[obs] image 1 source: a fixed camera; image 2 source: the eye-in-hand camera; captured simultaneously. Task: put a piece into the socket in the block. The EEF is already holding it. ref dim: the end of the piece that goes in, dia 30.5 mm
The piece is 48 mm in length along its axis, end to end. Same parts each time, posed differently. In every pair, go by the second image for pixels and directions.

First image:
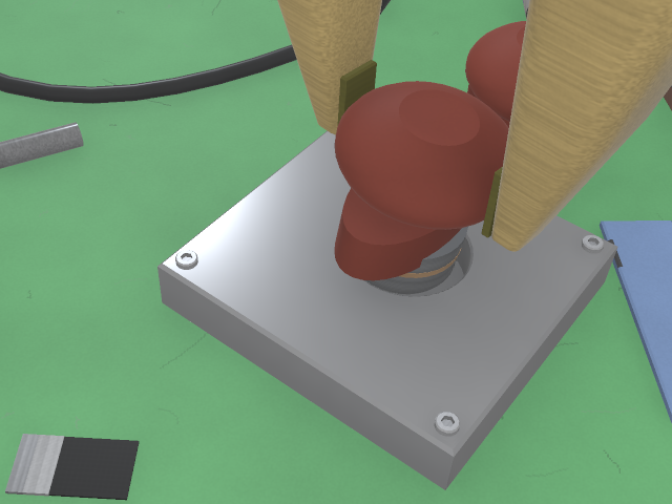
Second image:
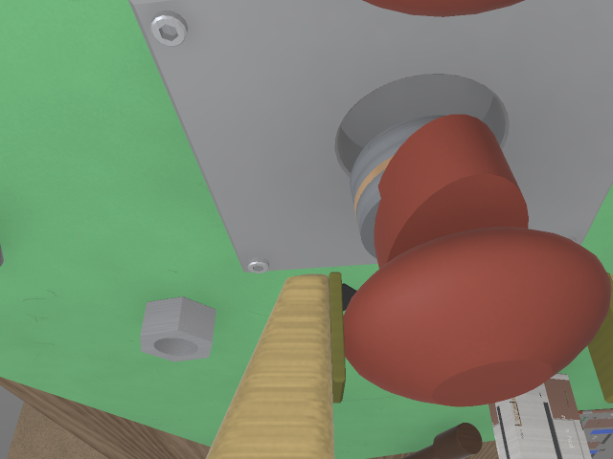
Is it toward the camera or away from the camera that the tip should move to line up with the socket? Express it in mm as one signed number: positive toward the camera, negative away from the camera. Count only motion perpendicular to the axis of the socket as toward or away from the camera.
5
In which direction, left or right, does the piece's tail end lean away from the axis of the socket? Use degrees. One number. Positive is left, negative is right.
-7
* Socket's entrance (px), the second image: (420, 142)
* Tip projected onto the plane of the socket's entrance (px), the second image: (418, 159)
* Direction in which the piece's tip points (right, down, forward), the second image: [-0.11, -0.79, 0.60]

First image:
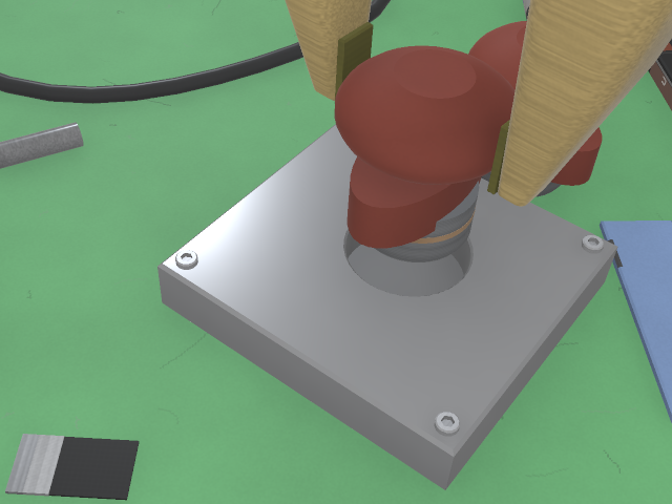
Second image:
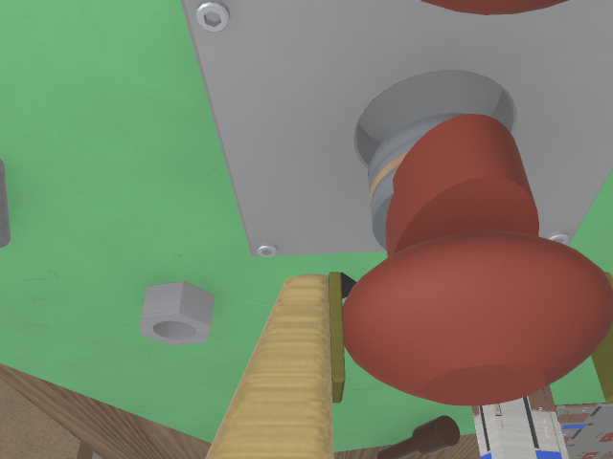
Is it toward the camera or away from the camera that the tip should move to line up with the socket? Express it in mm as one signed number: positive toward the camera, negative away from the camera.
0
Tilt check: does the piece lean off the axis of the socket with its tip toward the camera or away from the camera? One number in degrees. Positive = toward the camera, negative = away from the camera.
0
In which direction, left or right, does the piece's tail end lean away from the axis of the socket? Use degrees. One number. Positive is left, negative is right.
0
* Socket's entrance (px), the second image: (433, 135)
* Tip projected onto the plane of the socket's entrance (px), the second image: (434, 134)
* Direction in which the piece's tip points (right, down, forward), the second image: [0.00, -0.81, 0.58]

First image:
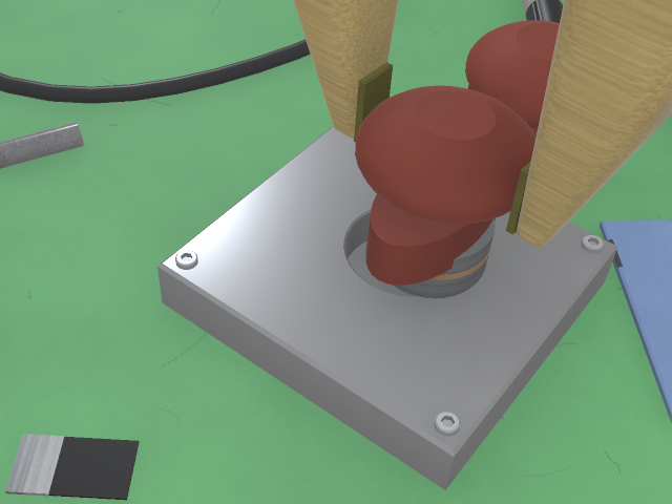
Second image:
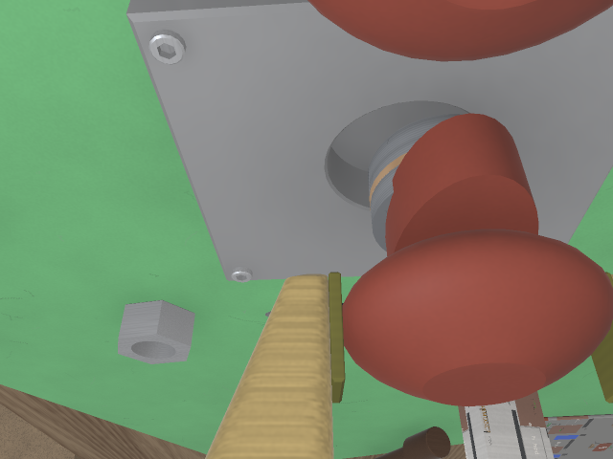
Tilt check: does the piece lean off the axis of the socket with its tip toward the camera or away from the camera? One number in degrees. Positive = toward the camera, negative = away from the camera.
-1
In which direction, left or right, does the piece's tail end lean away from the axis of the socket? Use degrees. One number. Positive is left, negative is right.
0
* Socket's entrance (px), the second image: (407, 164)
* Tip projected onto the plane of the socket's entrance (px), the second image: (439, 164)
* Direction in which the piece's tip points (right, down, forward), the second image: [0.00, -0.80, 0.60]
